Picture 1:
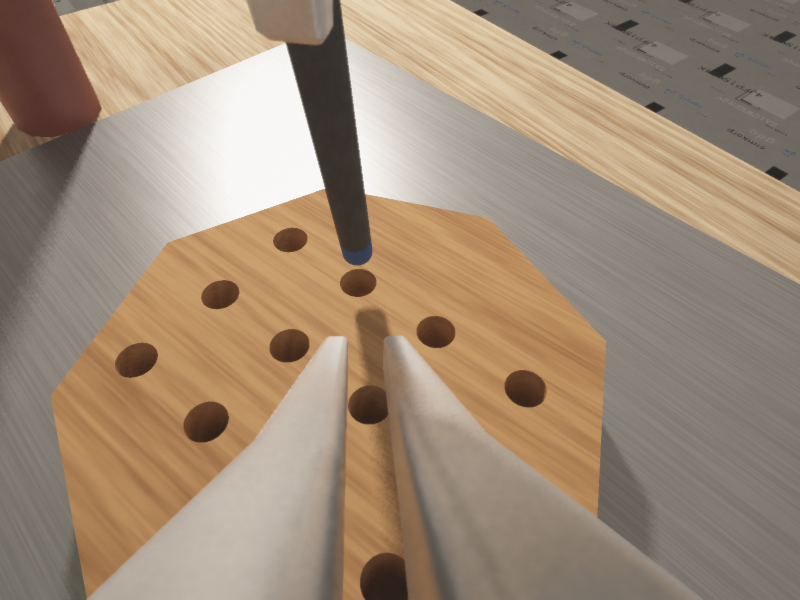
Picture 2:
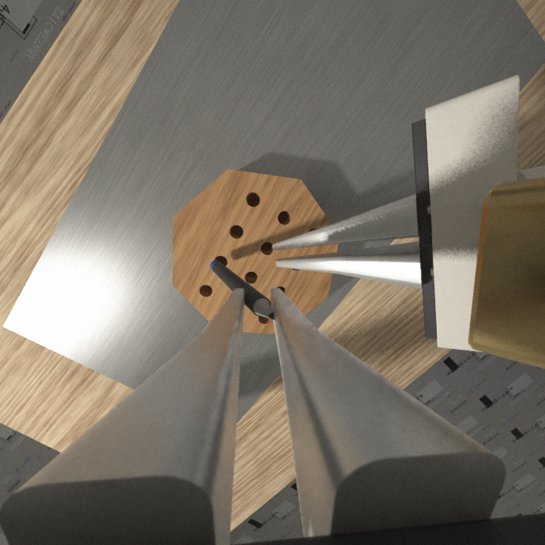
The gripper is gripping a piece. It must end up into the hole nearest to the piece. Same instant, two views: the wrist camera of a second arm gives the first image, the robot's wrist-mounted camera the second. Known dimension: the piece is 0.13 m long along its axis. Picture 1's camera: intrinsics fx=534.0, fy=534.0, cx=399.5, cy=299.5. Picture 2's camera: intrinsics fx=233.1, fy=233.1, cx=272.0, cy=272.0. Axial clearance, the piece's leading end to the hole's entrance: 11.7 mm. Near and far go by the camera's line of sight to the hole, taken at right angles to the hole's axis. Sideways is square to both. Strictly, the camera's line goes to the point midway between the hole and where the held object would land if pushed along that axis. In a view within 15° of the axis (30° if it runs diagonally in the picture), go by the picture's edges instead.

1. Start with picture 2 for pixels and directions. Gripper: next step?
Swing the piece's back end 15 degrees left and 13 degrees farther from the camera, pivoting on its leading end. Shift the piece 2.7 mm right and 2.1 mm closer to the camera. Then push it straight in.
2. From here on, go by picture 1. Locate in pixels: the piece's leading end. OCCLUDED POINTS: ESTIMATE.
(357, 252)
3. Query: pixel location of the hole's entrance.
(358, 282)
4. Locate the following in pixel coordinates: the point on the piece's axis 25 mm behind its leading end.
(351, 219)
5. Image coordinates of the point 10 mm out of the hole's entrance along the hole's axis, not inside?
(356, 263)
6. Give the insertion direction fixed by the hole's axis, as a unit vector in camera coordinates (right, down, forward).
[-0.01, 0.62, 0.79]
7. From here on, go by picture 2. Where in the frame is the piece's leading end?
(215, 265)
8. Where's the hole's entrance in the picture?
(220, 262)
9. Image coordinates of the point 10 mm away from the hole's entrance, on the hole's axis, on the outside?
(219, 264)
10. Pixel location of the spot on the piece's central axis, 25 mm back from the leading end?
(221, 270)
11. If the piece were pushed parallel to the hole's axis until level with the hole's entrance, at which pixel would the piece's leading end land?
(217, 262)
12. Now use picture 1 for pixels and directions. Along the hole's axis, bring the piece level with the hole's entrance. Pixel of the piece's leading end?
(359, 275)
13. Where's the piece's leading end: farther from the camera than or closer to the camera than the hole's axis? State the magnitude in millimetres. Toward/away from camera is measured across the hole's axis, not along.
3.4 mm farther
